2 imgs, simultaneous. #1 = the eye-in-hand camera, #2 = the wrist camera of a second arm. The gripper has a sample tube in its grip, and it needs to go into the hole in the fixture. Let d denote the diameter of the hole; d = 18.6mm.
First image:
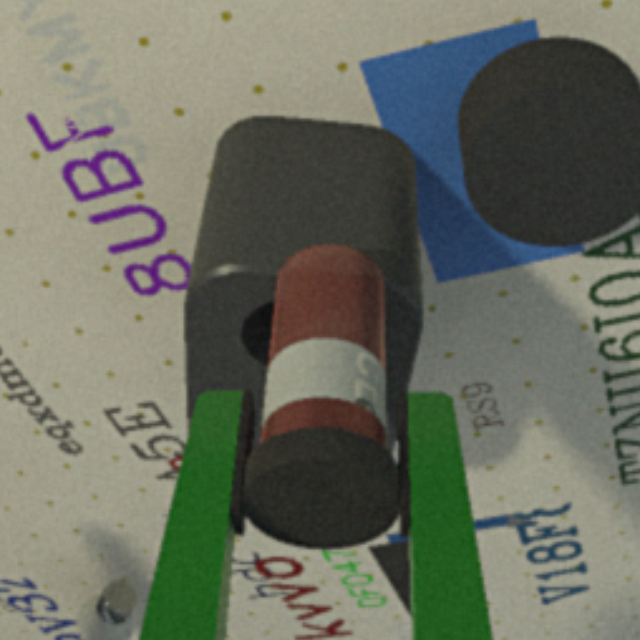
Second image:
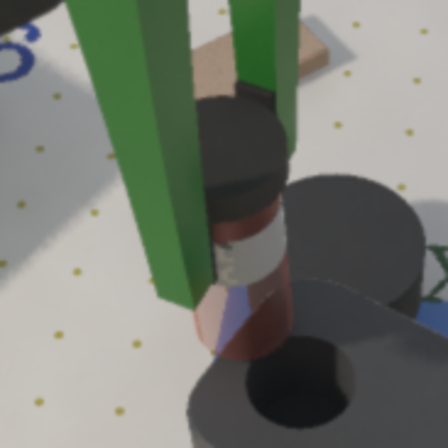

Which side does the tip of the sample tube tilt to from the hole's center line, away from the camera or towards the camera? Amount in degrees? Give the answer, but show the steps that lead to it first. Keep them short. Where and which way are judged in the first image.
If it were straight, the sample tube would be seen about 44° from end-on
It's seen about 42° from end-on
Its rear end leans 44 - 42 = 2° towards the camera, so its tip points away from the camera
Answer: 2° away
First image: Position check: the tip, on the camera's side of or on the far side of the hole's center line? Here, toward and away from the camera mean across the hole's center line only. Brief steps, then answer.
The first image: tip at (330, 281), hole at (295, 337)
The second image: tip at (244, 323), hole at (300, 381)
Let g be the gap along the axis, d the offset away from the first image's camera, and s the offset to the right in the first image
s ≈ 5.3 mm
In the first image it looks -9.3 mm out along the axis: 0.74 g + 0.68 d - 0.01 s = -9.3
In the second image it looks 10.3 mm out along the axis: 0.54 g - 0.45 d + 0.72 s = 10.3
Solving: g = 0.4 mm, d = -14.0 mm
Answer: camera's side
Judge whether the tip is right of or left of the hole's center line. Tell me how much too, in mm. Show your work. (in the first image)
Tip at (330, 281), hole at (295, 337)
Gap along the axis ≈ 0.4 mm
Pushed straight in, it lands at (330, 279)
Its miss has a component of 32.2 px right
Scale that way ≈ 6.1 px/mm
Offset = 32.2 / 6.1 = 5.3 mm
Answer: 5.3 mm right
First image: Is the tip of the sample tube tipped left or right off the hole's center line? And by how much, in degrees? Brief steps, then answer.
Tip at (330, 281)
30 mm back along its center line: (324, 427)
If it were straight, that would be at (324, 432)
The difference has a component of 0.5 px left
At about 7.32 px/mm, that's 0.5 / 7.32 = 0.1 mm
Its rear end leans asin(0.1 / 30) = 0° that way
Answer: 0°
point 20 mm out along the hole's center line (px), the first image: (288, 431)
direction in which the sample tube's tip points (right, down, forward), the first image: [0.00, -0.67, 0.75]
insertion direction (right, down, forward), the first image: [0.00, -0.69, 0.72]
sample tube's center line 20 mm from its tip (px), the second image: (233, 249)
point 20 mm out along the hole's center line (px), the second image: (298, 312)
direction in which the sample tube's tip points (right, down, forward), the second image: [0.03, 0.52, 0.85]
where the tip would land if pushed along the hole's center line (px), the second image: (244, 324)
